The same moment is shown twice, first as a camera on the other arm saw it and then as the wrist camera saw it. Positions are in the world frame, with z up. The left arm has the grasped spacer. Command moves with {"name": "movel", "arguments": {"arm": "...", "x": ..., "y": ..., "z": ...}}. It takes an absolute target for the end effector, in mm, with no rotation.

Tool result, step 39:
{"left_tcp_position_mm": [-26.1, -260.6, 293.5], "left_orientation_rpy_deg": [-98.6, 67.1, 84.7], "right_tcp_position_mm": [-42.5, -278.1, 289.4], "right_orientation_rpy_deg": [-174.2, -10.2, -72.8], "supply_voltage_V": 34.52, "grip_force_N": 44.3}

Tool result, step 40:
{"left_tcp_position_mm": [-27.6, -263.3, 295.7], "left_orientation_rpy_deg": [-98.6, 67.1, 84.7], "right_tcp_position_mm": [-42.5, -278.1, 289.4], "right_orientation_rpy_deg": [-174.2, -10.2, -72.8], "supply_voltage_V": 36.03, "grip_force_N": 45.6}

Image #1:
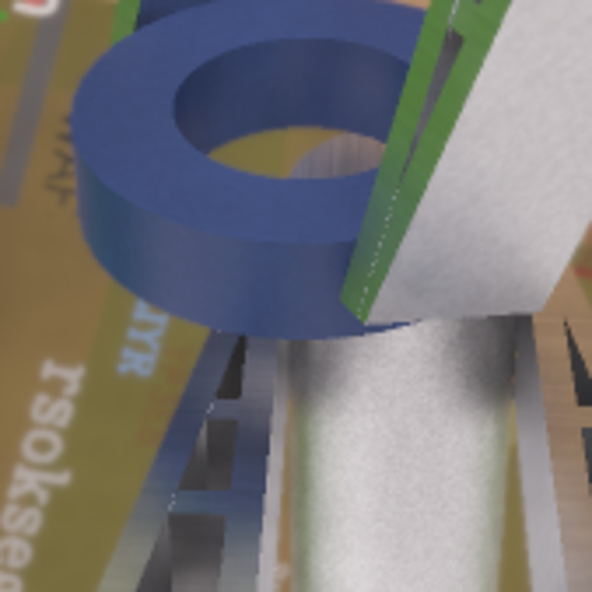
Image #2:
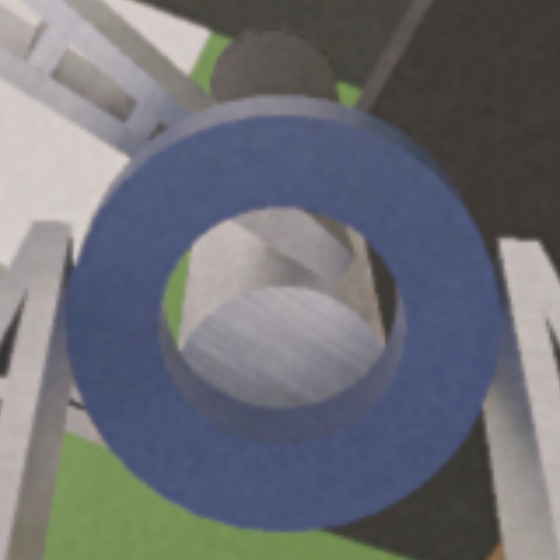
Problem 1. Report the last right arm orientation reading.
[-174.2, -10.2, -72.8]
